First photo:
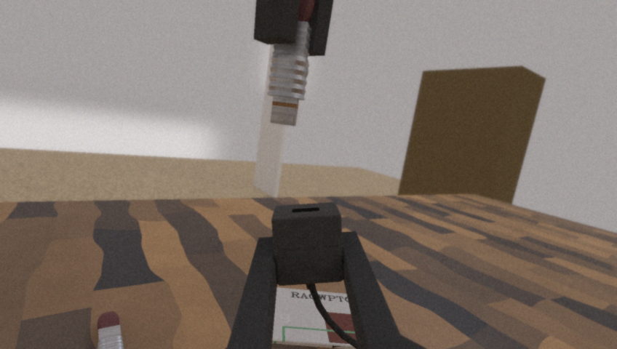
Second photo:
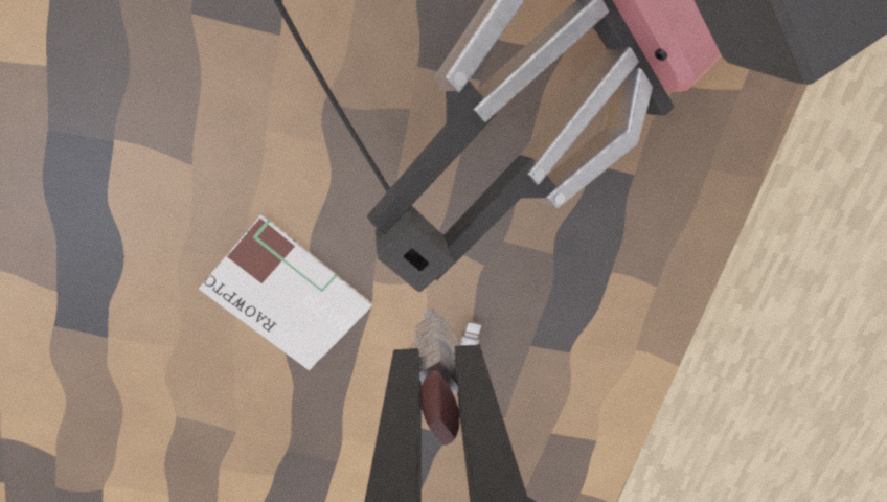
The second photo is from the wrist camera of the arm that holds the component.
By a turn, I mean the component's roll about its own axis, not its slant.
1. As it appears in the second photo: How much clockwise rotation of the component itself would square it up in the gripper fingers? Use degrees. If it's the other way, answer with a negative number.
29

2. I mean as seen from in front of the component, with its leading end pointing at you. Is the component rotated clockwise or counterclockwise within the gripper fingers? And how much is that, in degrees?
clockwise, 29 deg
